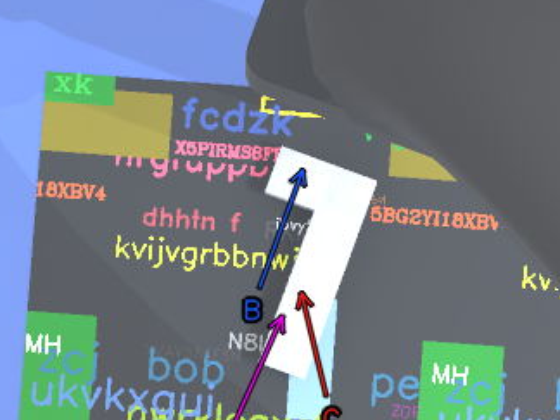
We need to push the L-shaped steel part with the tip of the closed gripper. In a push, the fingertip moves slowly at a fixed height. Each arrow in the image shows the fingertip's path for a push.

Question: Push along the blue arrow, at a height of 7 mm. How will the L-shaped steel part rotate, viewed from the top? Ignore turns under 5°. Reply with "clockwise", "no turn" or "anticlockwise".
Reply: clockwise
